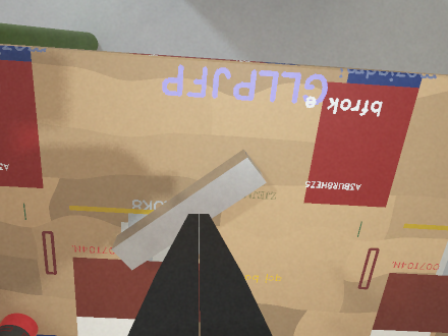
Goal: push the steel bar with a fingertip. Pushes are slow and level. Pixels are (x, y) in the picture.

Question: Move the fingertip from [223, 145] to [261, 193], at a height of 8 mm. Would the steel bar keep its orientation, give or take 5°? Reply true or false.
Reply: false

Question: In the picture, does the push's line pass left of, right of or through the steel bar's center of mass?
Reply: Right of it

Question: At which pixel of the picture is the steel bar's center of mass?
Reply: [186, 211]

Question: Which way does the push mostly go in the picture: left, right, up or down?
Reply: down
